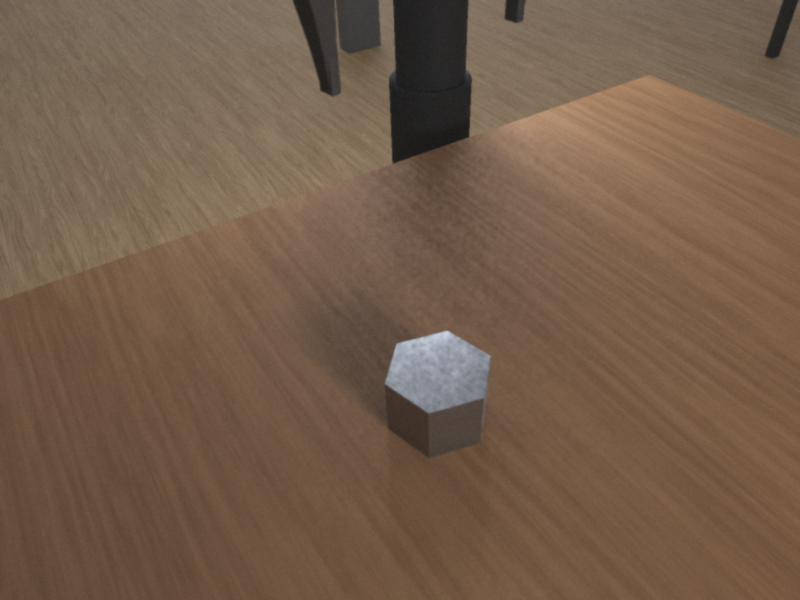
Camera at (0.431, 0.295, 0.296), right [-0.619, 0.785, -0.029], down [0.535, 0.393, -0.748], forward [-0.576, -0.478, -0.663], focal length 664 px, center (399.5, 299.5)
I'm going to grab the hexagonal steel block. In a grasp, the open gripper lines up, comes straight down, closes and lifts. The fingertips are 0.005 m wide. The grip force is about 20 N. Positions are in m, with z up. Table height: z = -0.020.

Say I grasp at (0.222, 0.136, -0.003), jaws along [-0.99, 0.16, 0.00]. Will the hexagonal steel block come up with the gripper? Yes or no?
Yes
